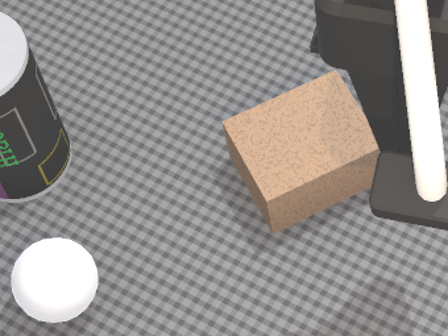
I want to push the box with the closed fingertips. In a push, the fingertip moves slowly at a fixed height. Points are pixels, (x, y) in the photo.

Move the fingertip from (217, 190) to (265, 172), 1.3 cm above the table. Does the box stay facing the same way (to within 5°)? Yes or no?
Yes

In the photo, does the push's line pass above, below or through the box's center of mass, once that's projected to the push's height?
Through it

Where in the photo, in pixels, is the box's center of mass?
(304, 151)
